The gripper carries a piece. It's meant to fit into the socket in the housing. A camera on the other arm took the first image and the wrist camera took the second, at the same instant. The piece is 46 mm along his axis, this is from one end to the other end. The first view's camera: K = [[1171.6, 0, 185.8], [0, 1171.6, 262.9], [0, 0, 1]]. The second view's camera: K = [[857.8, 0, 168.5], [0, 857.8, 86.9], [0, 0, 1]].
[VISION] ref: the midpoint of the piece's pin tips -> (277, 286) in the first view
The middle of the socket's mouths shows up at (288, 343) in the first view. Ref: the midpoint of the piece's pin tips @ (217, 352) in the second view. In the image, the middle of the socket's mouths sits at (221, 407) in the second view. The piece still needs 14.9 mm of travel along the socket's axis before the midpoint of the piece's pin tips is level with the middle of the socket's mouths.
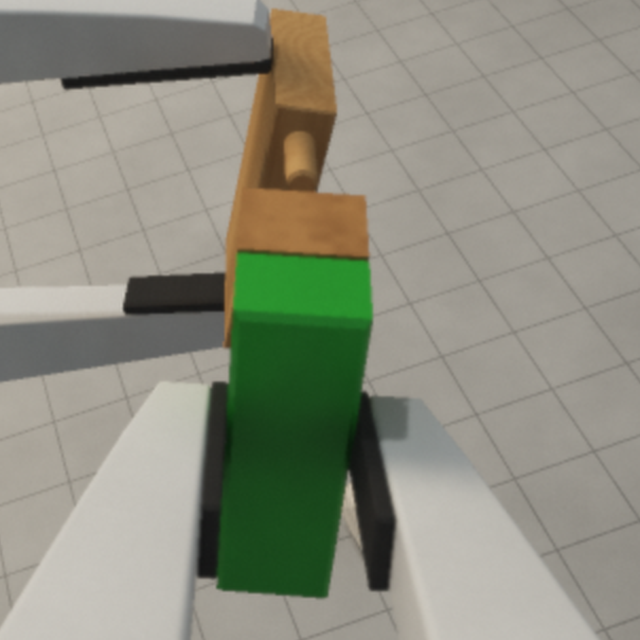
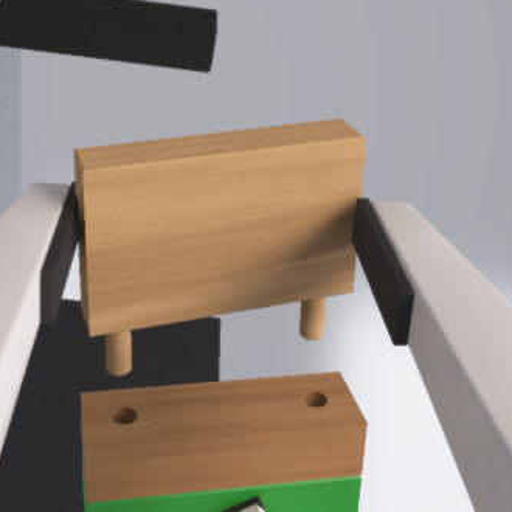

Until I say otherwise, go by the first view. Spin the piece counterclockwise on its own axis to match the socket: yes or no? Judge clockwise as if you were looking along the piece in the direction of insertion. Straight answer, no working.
No
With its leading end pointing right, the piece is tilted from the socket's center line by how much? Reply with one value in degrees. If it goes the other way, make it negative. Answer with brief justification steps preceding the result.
Leading end at (277, 286)
30 mm back along its center line: (273, 182)
If it were straight, that would be at (281, 178)
The difference has a component of 7.1 px left
At about 5.48 px/mm, that's 7.1 / 5.48 = 1.3 mm
Its rear end leans asin(1.3 / 30) = 2° that way, so its leading end points right
Answer: +2
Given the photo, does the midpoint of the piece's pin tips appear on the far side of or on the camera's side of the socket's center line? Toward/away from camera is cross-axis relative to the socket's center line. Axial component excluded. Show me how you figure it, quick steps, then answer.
The first view: leading end at (277, 286), socket at (288, 343)
The second view: leading end at (217, 352), socket at (221, 407)
Let g be the gap along the axis, d the offset away from the first view's camera, and s the offset to the right in the first view
s ≈ -1.8 mm
In the first view it looks 9.2 mm out along the axis: 0.69 g - 0.72 d - 0.01 s = 9.2
In the second view it looks -1.2 mm across the axis (right is positive): -0.98 d - 0.18 s = -1.2
Solving: g = 14.9 mm, d = 1.6 mm
Answer: Far side
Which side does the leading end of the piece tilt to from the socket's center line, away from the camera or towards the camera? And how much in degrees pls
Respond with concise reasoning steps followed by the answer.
Leading end at (277, 286)
30 mm back along its center line: (273, 182)
If it were straight, that would be at (281, 178)
The difference has a component of 3.3 px away from the camera
At about 4.44 px/mm, that's 3.3 / 4.44 = 0.7 mm
Its rear end leans asin(0.7 / 30) = 1° that way, so its leading end points towards the camera
Answer: 1 degree towards
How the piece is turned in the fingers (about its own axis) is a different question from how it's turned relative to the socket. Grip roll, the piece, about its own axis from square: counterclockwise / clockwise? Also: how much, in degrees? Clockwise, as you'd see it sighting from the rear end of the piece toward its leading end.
17 degrees counterclockwise
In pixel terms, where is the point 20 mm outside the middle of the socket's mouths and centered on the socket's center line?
(289, 259)
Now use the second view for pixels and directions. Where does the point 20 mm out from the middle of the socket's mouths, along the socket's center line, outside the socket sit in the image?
(224, 324)
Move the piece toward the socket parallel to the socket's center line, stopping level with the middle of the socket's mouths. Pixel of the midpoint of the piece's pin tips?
(215, 413)
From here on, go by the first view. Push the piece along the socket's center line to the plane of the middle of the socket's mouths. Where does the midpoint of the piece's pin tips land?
(276, 350)
